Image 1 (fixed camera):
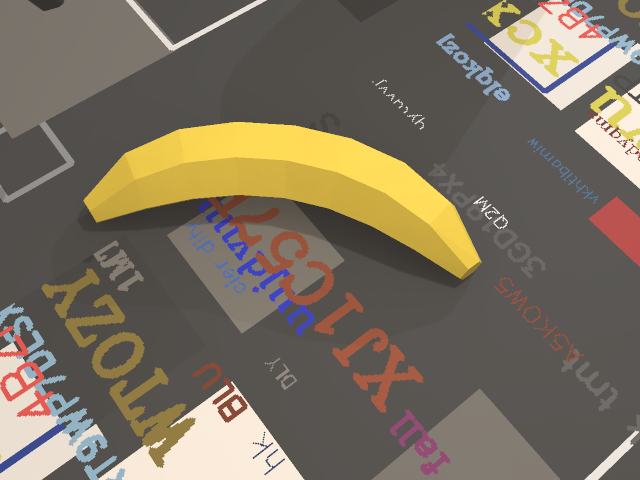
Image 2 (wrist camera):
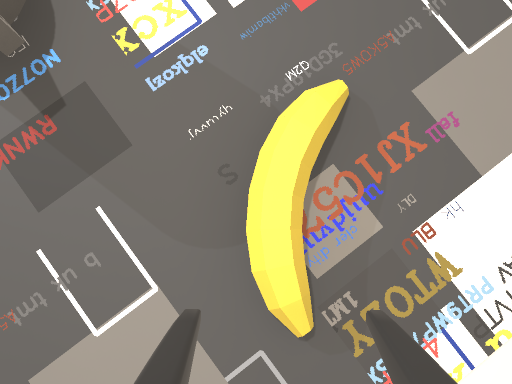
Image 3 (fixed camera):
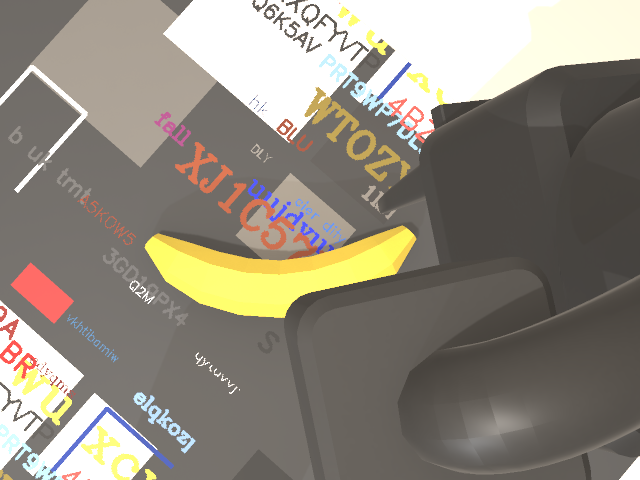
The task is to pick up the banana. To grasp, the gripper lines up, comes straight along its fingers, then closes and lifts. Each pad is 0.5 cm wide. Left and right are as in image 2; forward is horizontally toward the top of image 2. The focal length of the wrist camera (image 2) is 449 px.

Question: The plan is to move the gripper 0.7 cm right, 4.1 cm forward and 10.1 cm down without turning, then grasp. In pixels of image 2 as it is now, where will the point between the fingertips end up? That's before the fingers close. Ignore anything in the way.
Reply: (282, 208)

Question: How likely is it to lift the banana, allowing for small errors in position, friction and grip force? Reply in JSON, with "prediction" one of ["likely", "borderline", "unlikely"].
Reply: {"prediction": "likely"}
